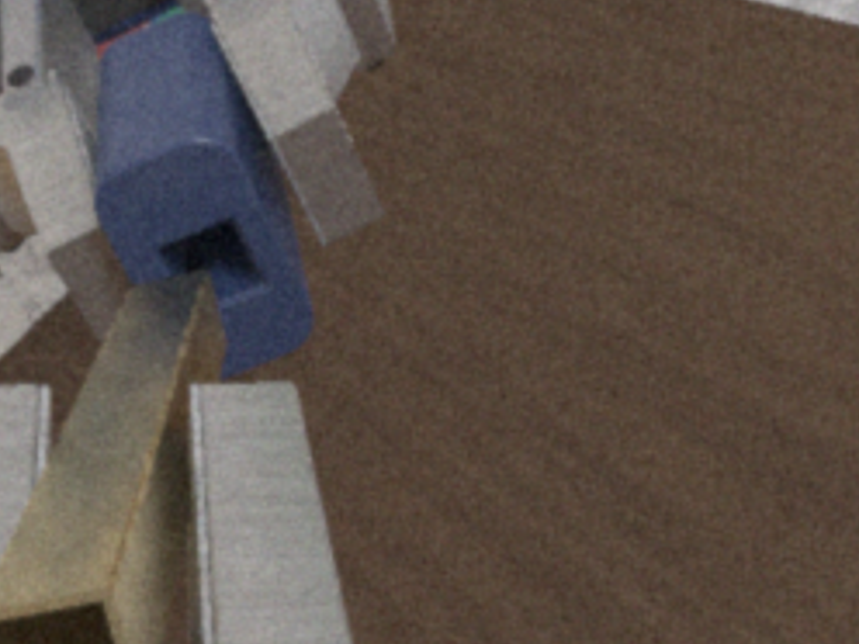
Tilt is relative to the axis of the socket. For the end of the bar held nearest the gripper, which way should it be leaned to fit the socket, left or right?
right
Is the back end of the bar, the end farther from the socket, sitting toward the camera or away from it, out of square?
Toward the camera
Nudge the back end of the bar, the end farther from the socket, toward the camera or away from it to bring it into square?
Away from it
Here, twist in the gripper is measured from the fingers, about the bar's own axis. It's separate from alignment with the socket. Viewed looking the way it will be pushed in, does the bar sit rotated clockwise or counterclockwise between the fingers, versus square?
counterclockwise
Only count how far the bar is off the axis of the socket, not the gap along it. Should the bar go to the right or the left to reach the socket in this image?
The right
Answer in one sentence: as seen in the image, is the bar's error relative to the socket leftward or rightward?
Its error is leftward.
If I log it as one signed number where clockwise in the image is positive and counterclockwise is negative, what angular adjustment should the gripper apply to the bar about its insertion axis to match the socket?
-10°
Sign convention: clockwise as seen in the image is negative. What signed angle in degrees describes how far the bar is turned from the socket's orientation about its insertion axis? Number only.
-10
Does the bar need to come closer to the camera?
No.
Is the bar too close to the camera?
Yes.
